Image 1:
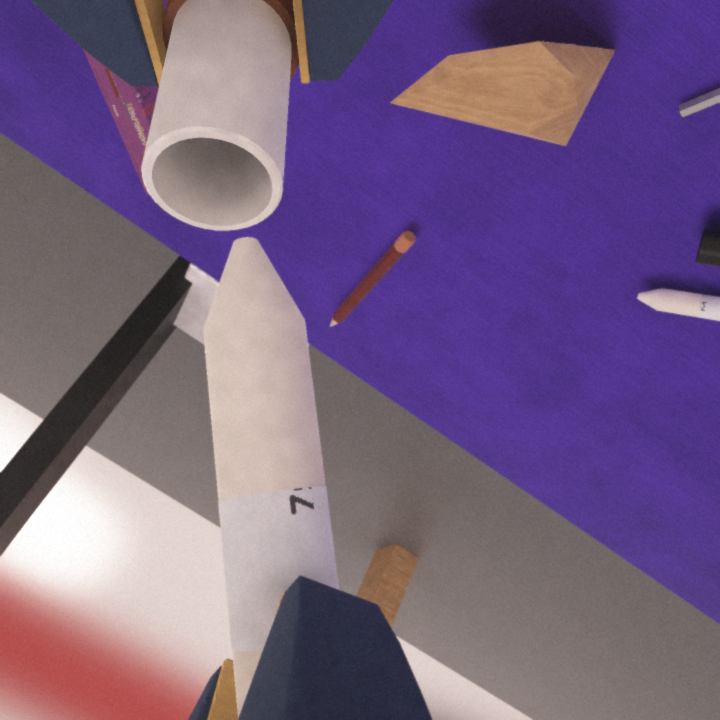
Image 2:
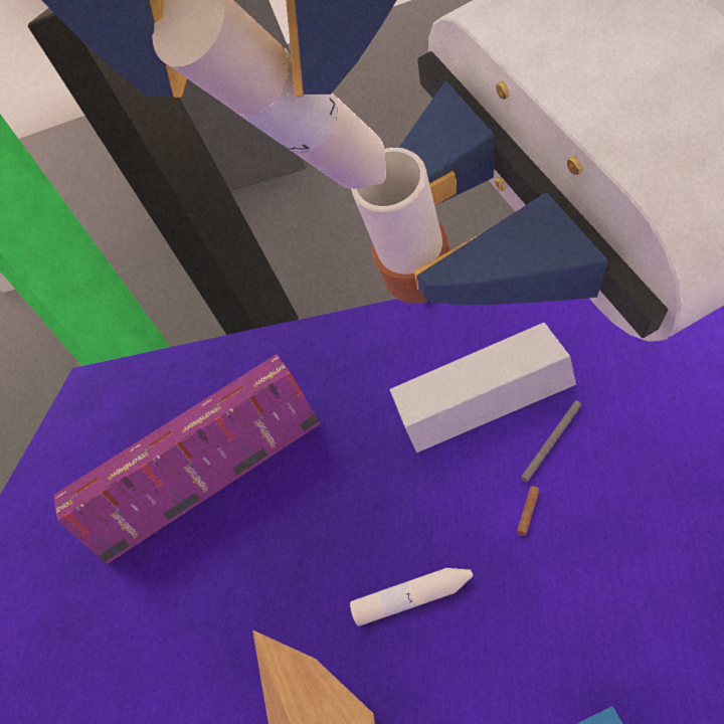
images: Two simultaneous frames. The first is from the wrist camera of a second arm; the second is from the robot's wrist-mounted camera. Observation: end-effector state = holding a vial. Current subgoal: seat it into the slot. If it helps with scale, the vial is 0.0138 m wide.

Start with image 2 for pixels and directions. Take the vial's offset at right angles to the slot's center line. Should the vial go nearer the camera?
No

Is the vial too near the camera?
Yes

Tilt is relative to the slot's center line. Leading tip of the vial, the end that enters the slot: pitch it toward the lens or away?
Toward the lens

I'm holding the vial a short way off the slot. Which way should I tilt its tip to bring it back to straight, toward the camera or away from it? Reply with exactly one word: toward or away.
toward

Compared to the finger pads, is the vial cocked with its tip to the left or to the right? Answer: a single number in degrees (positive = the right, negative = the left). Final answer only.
25

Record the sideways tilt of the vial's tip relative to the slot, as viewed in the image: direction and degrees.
Right, 16°

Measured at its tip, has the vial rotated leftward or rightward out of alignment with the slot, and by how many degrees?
Rightward, 16°
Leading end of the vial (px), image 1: [245, 242]
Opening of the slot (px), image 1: [213, 185]
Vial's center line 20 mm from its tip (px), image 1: [260, 380]
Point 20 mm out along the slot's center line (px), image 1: [197, 297]
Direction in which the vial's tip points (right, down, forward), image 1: [-0.14, -0.97, 0.22]
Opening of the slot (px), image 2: [387, 178]
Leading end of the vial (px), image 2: [379, 177]
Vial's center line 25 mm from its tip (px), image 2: [330, 137]
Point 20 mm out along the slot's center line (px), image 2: [370, 124]
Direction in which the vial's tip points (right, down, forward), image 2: [0.44, 0.09, 0.90]
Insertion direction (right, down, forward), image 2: [0.23, 0.37, 0.90]
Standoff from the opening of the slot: 8.1 mm
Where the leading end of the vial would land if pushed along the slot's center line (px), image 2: [386, 197]
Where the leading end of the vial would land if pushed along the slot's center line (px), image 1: [249, 200]

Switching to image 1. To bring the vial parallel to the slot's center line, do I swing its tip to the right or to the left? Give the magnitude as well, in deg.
11° right

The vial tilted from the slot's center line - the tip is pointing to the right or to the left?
Left
